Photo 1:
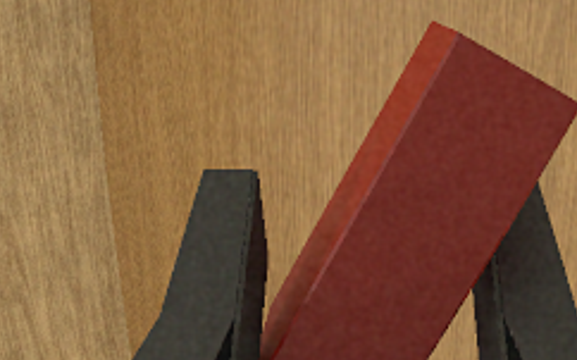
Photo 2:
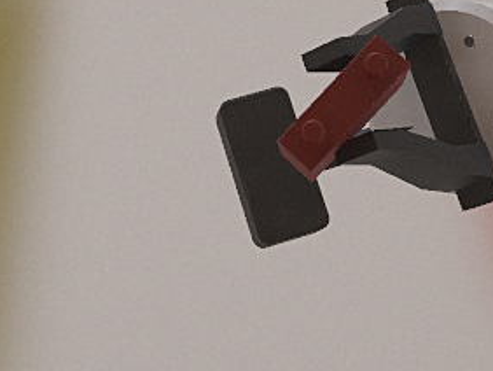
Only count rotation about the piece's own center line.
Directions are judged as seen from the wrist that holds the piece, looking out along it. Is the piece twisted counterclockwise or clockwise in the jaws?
clockwise
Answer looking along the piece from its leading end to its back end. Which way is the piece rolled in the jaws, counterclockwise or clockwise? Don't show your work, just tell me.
counterclockwise
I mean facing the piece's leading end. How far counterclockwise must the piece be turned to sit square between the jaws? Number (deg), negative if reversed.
-29
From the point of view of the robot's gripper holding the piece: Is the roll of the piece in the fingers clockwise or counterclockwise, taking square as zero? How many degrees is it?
29 degrees clockwise
